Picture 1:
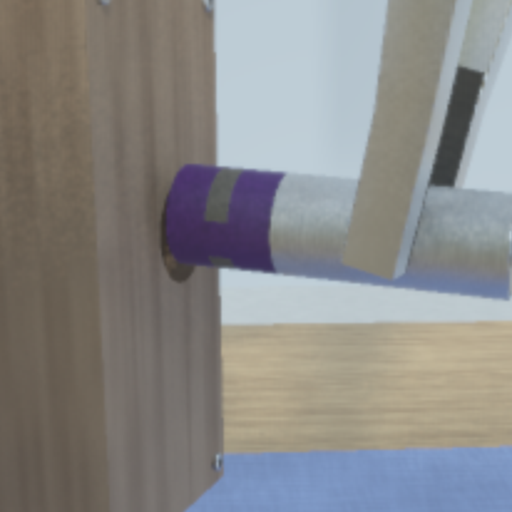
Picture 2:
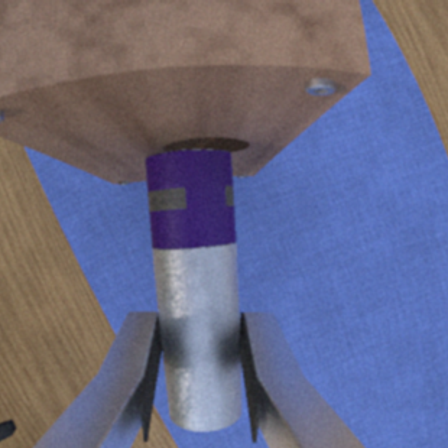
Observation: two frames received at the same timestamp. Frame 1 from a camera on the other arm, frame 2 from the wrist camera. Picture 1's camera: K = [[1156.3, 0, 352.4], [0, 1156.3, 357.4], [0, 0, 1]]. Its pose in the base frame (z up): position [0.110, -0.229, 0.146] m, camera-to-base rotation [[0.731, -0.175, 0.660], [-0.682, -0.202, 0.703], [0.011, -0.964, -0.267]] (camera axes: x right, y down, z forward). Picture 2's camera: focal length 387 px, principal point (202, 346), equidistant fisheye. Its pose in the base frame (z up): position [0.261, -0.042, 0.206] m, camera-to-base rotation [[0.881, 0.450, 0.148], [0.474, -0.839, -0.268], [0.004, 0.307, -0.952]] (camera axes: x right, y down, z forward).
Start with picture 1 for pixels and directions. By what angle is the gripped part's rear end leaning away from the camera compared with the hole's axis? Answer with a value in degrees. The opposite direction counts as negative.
1
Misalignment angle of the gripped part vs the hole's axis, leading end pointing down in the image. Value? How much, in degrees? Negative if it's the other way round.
-3
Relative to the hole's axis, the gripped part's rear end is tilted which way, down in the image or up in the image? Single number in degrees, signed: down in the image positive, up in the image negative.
3
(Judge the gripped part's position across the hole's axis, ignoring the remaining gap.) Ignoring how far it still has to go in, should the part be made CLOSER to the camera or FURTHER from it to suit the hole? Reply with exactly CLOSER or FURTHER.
FURTHER
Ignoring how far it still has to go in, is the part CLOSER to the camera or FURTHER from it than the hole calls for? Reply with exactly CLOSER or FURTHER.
CLOSER
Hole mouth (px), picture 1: (182, 231)
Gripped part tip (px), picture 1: (184, 213)
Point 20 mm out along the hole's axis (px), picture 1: (269, 236)
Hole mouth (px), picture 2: (206, 147)
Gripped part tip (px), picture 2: (188, 155)
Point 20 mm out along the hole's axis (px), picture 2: (210, 222)
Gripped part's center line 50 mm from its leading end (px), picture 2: (201, 348)
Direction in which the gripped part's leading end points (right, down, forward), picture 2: [-0.06, -0.93, -0.35]
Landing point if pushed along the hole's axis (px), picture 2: (187, 144)
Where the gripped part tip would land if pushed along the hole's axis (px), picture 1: (172, 213)
